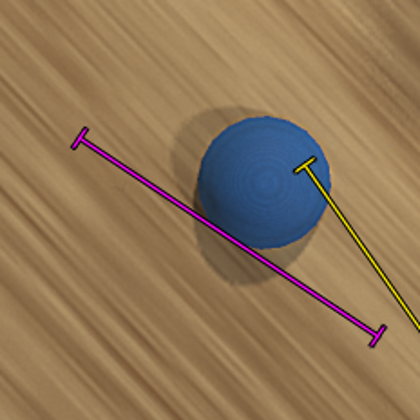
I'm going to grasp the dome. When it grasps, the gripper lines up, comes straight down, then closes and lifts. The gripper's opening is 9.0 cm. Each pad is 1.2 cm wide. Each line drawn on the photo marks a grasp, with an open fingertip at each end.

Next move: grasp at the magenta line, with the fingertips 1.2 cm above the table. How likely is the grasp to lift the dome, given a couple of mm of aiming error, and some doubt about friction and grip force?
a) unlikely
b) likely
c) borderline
a
